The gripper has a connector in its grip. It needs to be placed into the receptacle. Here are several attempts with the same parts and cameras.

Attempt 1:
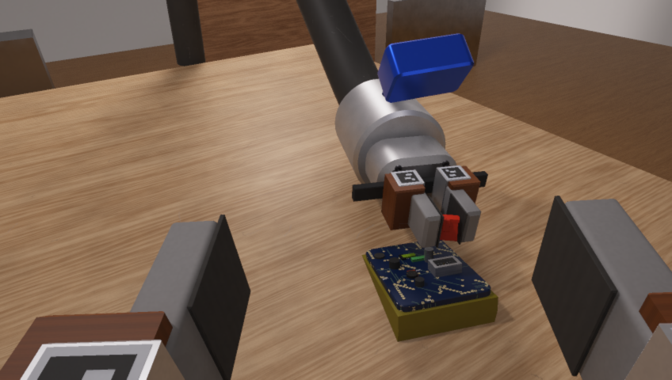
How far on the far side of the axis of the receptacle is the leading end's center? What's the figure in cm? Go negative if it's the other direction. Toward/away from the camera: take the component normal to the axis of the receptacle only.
-0.2
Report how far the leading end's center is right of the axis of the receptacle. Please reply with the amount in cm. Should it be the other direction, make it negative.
0.1
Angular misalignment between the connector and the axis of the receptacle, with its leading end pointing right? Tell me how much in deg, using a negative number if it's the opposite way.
-2
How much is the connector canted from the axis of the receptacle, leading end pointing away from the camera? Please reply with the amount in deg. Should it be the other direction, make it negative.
-1
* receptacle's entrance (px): [444, 261]

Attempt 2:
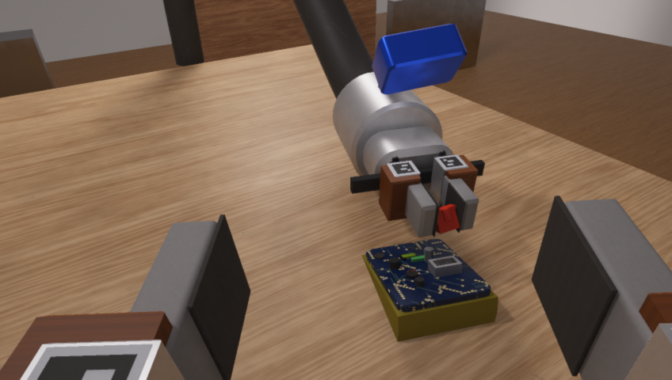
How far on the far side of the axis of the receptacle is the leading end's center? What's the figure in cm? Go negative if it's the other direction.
0.1
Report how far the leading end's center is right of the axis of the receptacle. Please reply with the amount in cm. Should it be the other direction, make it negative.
0.2
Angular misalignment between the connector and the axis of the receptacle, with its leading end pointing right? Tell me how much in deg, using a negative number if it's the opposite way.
14
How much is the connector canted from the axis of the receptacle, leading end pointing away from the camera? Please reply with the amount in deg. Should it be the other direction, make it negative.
-8
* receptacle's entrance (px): [444, 261]

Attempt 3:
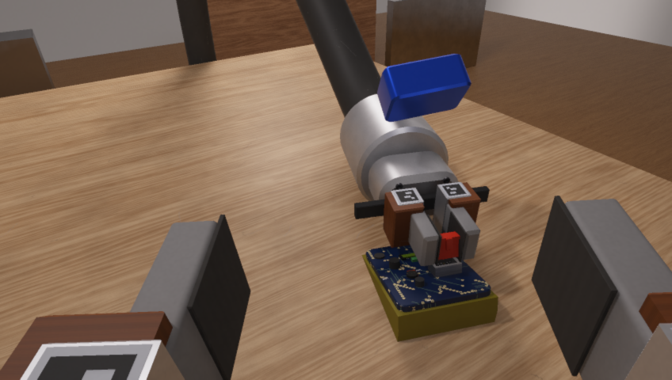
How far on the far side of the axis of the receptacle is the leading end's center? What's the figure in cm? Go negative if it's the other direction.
-0.2
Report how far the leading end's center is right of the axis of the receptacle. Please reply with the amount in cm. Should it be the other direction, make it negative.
0.1
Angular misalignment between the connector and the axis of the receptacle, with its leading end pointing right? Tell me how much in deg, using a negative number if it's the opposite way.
0
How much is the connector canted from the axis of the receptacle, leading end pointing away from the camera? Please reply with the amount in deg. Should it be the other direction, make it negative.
0
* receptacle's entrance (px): [444, 261]

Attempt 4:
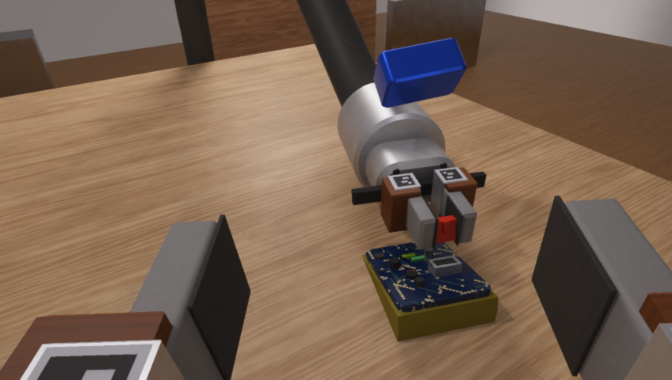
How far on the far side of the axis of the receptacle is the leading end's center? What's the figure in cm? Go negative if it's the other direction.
0.2
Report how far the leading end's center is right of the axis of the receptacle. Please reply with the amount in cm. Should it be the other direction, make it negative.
-0.1
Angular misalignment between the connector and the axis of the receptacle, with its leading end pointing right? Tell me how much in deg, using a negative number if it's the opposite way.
0
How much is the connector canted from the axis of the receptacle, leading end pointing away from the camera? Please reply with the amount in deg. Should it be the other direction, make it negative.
0
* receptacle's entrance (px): [444, 261]

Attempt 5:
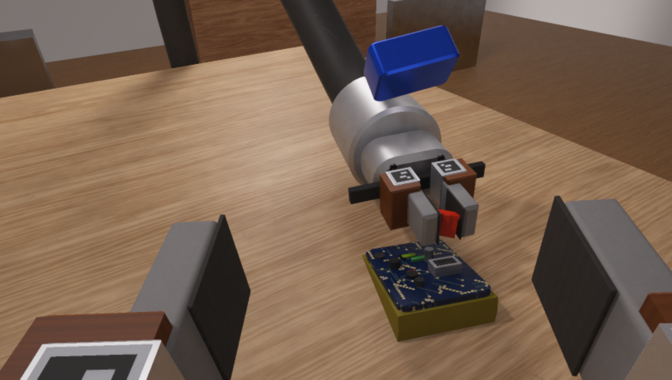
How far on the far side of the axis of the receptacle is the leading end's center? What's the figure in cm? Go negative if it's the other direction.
-0.5
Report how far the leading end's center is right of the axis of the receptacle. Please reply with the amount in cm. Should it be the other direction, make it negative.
-0.1
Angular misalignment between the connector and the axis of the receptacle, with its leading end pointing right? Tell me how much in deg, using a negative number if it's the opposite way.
-8
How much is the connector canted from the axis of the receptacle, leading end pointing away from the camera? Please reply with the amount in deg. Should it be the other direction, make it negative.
-4
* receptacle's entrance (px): [444, 261]

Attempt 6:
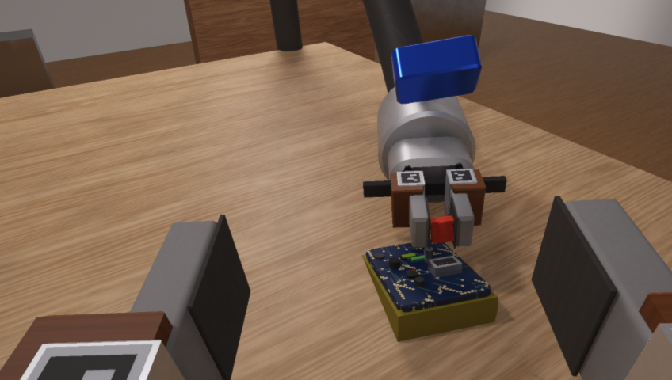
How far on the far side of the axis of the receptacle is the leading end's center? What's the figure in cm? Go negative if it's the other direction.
-0.1
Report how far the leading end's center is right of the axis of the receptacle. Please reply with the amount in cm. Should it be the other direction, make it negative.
-0.2
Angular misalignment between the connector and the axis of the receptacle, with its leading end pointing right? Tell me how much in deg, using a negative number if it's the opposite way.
4
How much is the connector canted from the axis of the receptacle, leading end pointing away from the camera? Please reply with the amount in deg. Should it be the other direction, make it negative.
2
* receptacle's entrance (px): [444, 261]

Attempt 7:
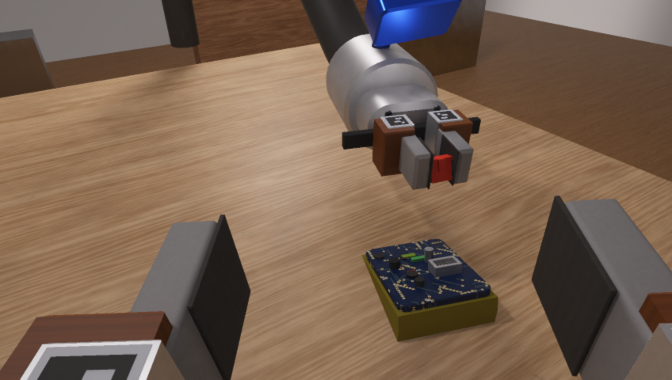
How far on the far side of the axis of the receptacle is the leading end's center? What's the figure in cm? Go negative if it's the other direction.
0.3
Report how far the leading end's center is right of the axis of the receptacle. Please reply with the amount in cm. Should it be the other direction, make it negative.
-0.4
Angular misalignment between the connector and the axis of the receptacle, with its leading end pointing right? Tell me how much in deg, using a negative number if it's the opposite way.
3
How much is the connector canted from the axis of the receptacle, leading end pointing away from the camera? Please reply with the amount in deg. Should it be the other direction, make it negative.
-1
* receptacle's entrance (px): [444, 261]

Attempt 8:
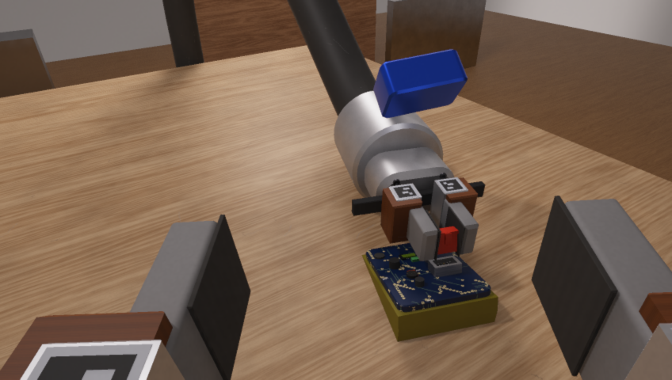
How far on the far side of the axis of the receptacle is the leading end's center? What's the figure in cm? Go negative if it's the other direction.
0.0
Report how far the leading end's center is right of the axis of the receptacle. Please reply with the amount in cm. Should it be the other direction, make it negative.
0.0
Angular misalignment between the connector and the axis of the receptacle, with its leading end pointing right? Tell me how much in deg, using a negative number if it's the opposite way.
0
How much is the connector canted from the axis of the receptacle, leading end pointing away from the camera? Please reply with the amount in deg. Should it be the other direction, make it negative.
0
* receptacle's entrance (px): [444, 261]
